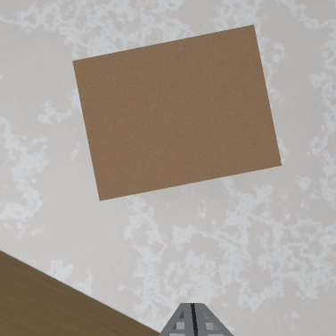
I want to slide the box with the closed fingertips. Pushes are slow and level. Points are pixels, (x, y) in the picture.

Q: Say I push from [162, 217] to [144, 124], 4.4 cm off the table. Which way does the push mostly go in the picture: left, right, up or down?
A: up

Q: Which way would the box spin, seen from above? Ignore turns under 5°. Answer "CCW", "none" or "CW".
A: CW
